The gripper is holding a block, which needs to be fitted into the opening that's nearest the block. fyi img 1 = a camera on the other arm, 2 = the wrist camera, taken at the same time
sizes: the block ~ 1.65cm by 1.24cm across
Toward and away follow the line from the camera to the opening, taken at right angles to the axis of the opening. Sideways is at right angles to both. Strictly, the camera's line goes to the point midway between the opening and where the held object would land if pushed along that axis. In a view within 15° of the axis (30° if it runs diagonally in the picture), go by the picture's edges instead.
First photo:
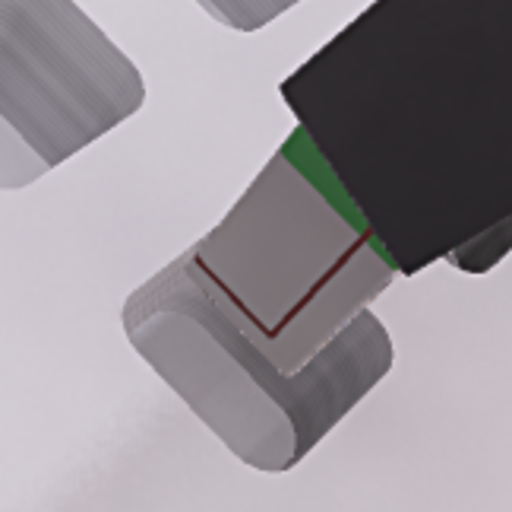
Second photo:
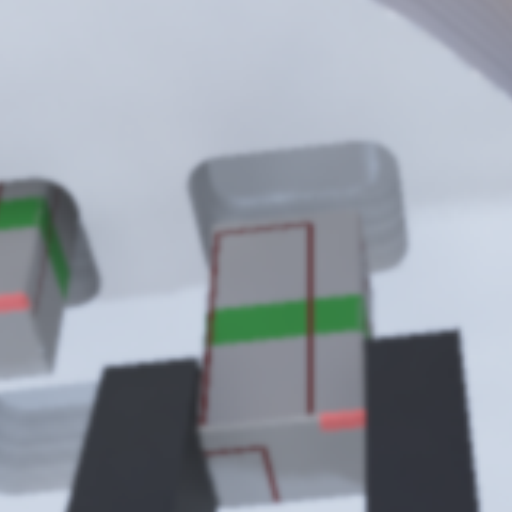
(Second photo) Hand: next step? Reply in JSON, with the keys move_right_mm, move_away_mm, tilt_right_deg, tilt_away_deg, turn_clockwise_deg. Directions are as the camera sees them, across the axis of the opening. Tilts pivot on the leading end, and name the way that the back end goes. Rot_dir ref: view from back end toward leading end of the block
{"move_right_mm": 0.8, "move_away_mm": -1.9, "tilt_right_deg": 1, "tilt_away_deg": 0, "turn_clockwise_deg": 0}
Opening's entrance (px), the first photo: (263, 334)
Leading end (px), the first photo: (284, 282)
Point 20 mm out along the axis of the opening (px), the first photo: (408, 178)
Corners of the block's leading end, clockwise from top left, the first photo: (185, 273), (285, 193), (377, 290), (284, 376)
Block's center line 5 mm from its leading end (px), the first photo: (319, 244)
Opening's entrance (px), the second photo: (300, 216)
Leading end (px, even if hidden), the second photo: (293, 255)
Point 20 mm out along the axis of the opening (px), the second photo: (301, 338)
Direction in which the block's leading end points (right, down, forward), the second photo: [-0.05, -0.66, 0.75]
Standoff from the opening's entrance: 5 mm
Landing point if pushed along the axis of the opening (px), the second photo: (293, 229)
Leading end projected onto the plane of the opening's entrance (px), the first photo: (255, 314)
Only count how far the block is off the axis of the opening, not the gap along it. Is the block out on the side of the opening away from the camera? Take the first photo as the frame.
Yes
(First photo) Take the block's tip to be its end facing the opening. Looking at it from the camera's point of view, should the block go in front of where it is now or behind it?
front
